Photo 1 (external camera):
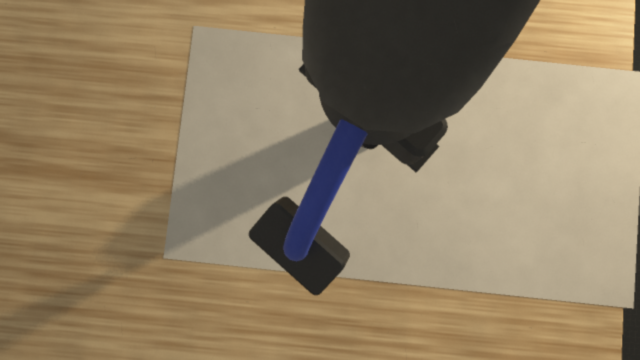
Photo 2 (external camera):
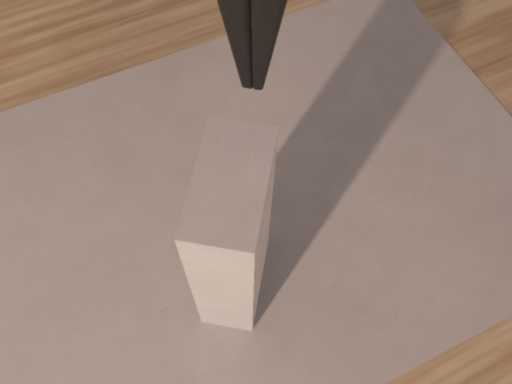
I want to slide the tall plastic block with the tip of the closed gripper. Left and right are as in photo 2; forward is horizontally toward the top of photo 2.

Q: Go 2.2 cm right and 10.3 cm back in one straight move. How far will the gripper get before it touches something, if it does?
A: About 1.9 cm
